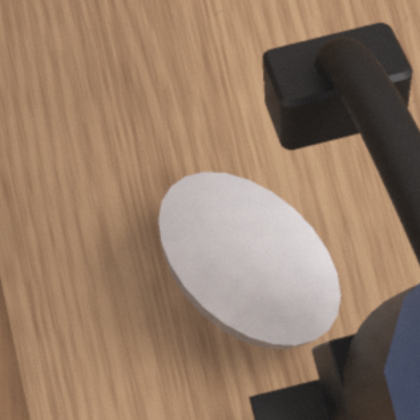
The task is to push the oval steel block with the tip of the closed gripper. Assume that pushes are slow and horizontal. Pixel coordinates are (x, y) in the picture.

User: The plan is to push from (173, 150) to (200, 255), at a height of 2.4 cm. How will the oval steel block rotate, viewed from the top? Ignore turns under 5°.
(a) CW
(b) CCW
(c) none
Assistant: b
